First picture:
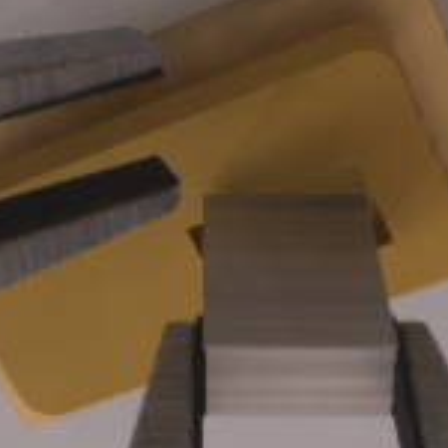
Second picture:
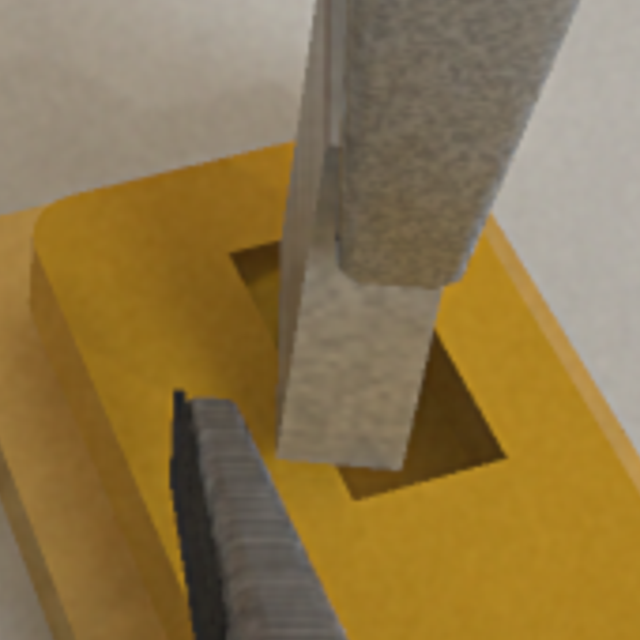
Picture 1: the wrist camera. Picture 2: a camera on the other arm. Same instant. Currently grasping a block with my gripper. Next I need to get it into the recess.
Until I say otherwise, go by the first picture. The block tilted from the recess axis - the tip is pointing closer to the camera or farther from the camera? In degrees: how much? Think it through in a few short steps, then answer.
If it were straight, the block would be seen about 31° from end-on
It's seen about 29° from end-on
Its rear end leans 31 - 29 = 2° closer to the camera, so its tip points farther from the camera
Answer: Farther, 2°

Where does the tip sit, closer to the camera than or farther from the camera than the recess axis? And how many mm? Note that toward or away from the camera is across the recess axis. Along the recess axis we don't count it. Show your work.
The first picture: tip at (283, 224), recess at (290, 235)
The second picture: tip at (337, 354), recess at (363, 352)
Let g be the gap along the axis, d the offset away from the first picture's camera, and s the offset to the right in the first picture
s ≈ -0.7 mm
In the first picture it looks -1.5 mm out along the axis: 0.52 g + 0.86 d = -1.5
In the second picture it looks -1.8 mm across the axis (right is positive): 0.97 d - 0.26 s = -1.8
Solving: g = 0.5 mm, d = -2.0 mm
Answer: Closer, 2.0 mm

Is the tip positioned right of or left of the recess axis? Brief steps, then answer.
Tip at (283, 224), recess at (290, 235)
Gap along the axis ≈ 0.5 mm
Pushed straight in, it lands at (283, 222)
Its miss has a component of 5.5 px left
Scale that way ≈ 7.77 px/mm
Offset = 5.5 / 7.77 = 0.7 mm
Answer: Left

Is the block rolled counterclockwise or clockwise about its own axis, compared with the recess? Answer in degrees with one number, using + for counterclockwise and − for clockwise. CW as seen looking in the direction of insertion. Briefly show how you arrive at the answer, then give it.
Across its tip, its midline runs from (203, 224) to (364, 224)
Matched to the recess, that would run from (210, 253) to (358, 195)
So it's rolled about 24° clockwise
Answer: -24

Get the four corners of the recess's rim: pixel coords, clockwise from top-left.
(185, 229), (358, 164), (394, 242), (225, 303)

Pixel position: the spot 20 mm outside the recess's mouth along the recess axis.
(294, 324)

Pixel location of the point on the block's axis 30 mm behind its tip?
(297, 359)

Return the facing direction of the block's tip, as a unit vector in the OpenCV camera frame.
[0.00, -0.42, 0.91]

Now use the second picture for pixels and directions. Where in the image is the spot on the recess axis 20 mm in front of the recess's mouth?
(403, 186)

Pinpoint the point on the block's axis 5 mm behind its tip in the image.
(345, 314)

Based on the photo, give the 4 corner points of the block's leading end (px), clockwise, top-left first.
(280, 246), (395, 255), (400, 472), (275, 461)

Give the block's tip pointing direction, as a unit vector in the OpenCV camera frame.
[0.02, 0.69, 0.72]

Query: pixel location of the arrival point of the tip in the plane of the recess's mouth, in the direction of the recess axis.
(336, 358)
